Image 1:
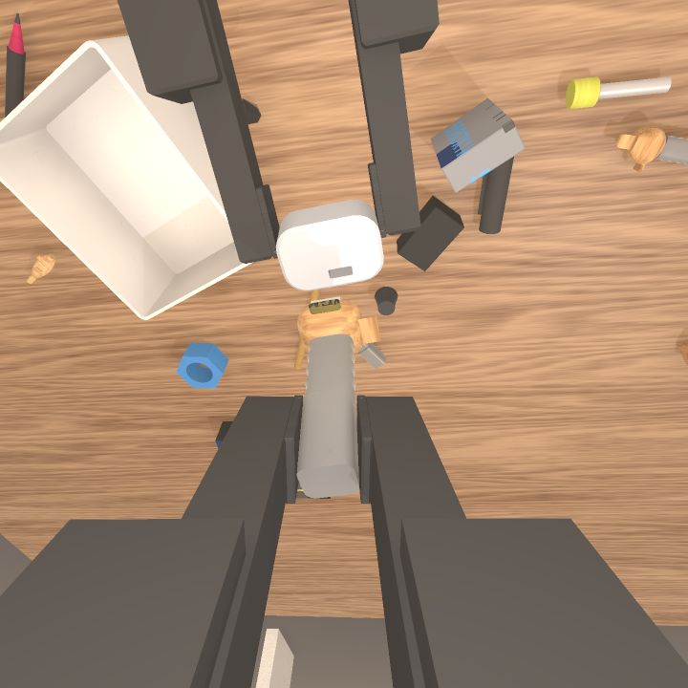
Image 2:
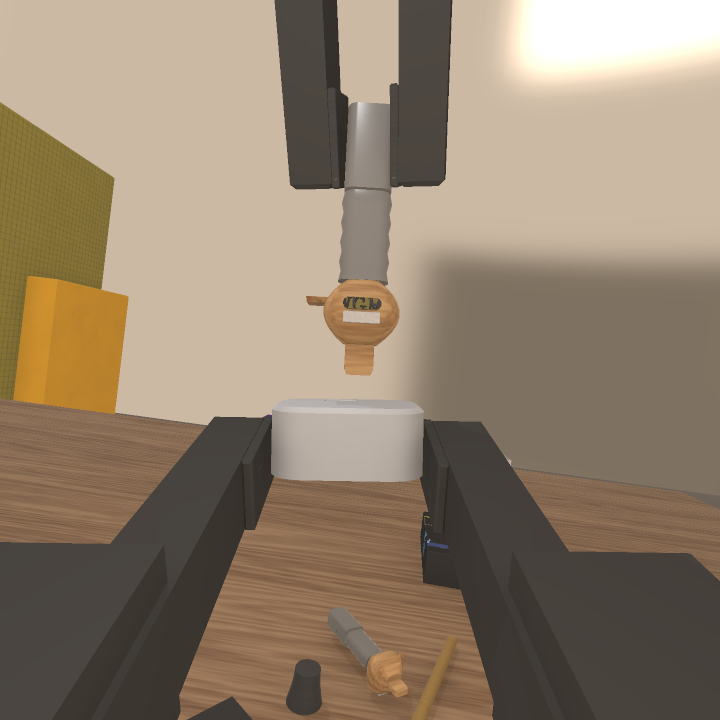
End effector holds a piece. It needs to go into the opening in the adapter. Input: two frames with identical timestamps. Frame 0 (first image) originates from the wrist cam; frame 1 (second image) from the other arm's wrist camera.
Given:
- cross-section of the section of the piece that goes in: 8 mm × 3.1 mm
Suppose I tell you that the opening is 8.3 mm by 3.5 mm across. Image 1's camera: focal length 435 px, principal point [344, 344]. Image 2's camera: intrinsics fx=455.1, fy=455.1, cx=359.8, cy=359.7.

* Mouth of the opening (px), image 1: [340, 272]
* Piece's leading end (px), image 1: [332, 300]
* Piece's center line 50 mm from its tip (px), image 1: [330, 405]
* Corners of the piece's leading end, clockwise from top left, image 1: [322, 299], [340, 296], [341, 302], [324, 305]
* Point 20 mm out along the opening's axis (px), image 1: [342, 303]
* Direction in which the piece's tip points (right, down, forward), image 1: [-0.01, -0.63, 0.78]
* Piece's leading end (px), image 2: [358, 375]
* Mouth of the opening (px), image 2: [340, 400]
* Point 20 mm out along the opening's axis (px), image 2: [342, 324]
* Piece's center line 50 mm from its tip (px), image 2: [367, 196]
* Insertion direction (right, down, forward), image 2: [-0.02, 1.00, 0.00]
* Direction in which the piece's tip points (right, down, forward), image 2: [-0.05, 1.00, -0.02]
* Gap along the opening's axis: 7 mm
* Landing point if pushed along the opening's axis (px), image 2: [357, 398]
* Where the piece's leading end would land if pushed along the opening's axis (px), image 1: [332, 291]
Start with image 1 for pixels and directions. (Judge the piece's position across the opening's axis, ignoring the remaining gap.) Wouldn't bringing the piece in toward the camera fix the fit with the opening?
Yes
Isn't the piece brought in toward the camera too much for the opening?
No
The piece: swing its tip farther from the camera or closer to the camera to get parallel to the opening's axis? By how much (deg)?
Farther, 1 deg
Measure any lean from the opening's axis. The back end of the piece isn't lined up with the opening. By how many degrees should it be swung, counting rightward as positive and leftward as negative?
+2°
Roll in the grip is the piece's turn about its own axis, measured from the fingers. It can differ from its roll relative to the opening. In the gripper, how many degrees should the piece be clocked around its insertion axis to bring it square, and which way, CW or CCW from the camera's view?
12° CW
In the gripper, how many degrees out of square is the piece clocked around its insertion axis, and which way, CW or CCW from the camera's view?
12° CCW
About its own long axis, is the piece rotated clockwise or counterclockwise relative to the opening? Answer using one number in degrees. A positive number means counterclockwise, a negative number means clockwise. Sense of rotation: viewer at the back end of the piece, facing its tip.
0
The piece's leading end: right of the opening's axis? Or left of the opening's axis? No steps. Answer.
Left
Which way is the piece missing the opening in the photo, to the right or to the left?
It's missing it to the left.
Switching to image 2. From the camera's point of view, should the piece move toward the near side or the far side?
Toward the near side.
